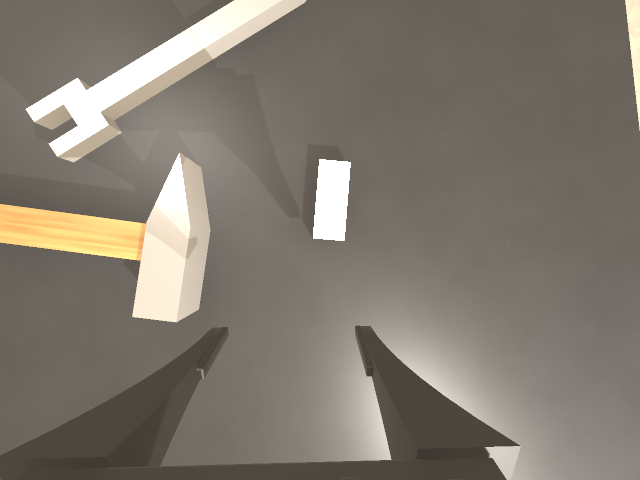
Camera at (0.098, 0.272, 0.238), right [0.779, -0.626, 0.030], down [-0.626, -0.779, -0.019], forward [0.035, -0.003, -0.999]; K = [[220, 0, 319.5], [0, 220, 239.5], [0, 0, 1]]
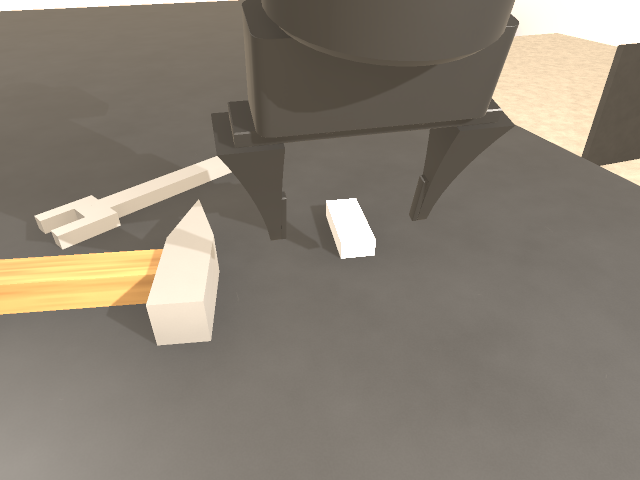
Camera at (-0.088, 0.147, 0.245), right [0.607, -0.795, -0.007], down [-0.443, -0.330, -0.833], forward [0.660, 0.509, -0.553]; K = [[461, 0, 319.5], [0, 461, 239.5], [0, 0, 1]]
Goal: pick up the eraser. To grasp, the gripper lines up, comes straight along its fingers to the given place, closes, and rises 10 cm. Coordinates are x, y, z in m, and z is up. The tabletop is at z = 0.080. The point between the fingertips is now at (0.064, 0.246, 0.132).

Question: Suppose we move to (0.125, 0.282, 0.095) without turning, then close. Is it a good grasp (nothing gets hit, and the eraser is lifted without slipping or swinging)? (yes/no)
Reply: no
